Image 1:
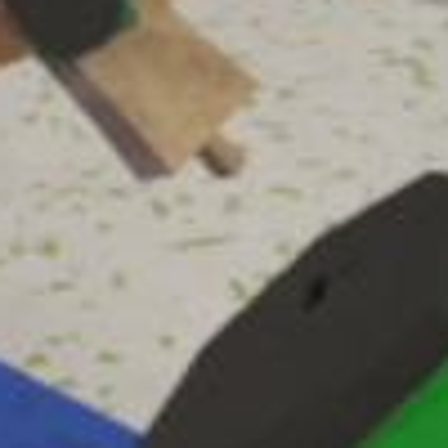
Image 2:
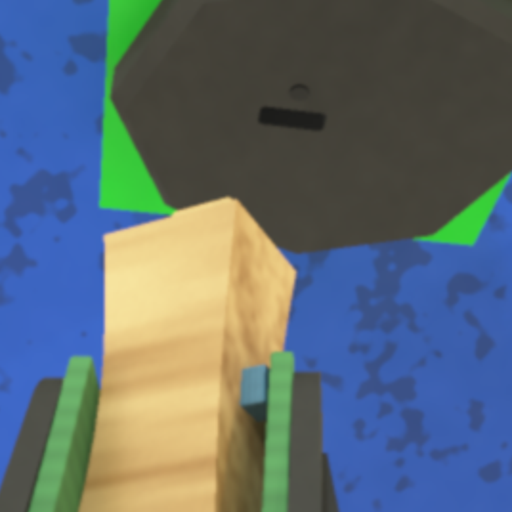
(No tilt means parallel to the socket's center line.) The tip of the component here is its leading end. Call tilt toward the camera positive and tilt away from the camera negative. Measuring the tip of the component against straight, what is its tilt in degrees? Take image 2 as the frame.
+1.6°
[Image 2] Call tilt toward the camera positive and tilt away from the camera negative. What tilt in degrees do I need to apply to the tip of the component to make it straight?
-1.6°
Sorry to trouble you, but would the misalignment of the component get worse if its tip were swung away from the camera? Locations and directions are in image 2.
No
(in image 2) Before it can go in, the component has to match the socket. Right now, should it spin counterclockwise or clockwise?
clockwise
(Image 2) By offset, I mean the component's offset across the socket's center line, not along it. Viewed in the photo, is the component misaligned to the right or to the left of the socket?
Left
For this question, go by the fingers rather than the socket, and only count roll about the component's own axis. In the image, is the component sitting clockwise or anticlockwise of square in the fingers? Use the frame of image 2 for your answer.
anticlockwise
